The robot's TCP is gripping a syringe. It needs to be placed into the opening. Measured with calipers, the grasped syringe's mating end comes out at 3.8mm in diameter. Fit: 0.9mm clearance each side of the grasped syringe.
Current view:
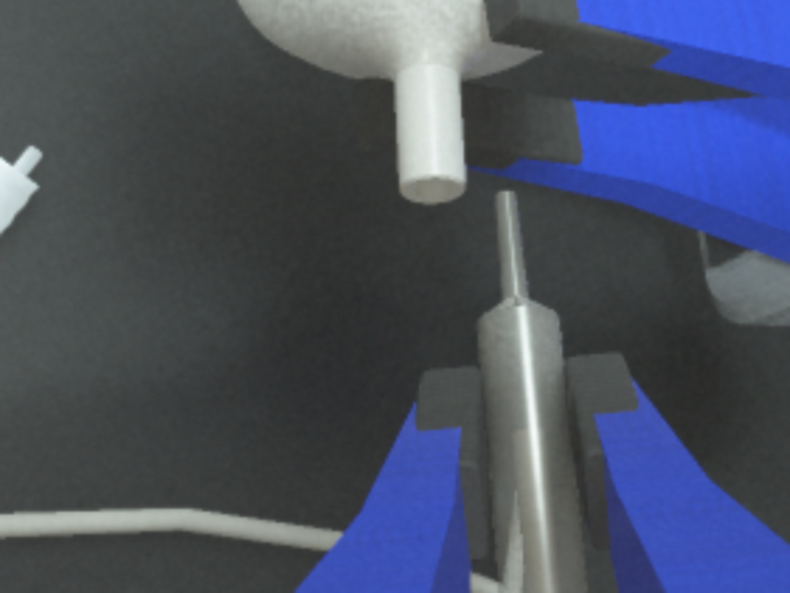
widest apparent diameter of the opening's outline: 38 px
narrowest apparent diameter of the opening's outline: 16 px
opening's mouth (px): (432, 190)
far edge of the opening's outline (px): (433, 198)
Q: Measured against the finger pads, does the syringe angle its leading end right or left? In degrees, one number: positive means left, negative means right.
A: 0.0
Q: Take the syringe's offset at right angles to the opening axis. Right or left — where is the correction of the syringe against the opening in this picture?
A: Left
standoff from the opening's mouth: 1 mm
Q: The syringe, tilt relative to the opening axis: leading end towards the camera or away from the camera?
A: away
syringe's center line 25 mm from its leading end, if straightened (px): (516, 357)
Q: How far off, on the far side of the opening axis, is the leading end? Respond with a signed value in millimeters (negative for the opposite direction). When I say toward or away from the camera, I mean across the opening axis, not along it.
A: 0
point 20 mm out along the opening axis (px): (439, 319)
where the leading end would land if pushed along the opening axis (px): (504, 186)
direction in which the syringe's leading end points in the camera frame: [-0.08, -0.94, 0.32]
